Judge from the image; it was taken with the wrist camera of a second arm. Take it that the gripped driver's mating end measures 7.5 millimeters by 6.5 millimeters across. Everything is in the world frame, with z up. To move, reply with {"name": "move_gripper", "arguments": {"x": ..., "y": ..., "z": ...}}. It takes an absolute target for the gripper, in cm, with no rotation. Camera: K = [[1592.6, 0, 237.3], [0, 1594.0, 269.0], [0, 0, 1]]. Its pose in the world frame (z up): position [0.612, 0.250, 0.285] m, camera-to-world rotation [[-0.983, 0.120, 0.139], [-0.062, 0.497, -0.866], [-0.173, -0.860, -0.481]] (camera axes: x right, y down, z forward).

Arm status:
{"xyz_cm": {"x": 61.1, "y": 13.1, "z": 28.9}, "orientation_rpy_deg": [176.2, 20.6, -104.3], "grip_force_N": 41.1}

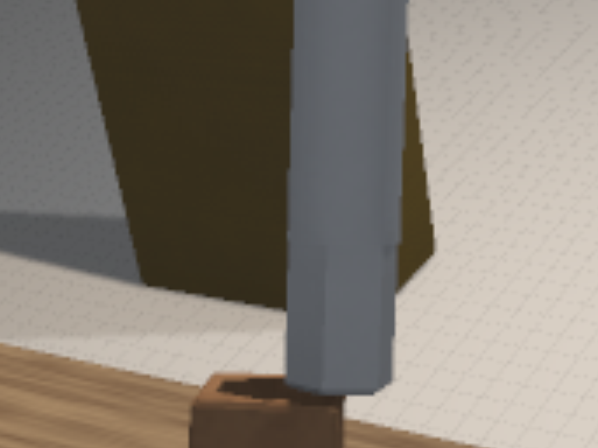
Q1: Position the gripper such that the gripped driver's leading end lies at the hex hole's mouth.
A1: {"name": "move_gripper", "arguments": {"x": 61.6, "y": 13.1, "z": 29.0}}
